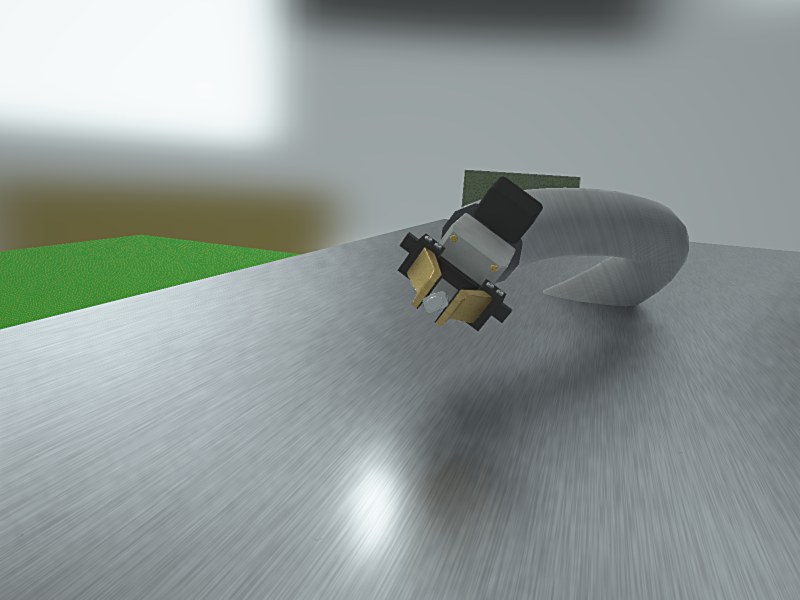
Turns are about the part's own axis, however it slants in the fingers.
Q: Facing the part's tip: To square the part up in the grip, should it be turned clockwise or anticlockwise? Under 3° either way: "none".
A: Anticlockwise

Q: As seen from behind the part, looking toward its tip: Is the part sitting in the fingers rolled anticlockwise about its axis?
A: Yes

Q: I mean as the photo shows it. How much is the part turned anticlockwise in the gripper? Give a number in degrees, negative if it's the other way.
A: -31

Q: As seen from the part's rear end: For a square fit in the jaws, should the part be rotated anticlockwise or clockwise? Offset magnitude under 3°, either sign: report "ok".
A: Clockwise
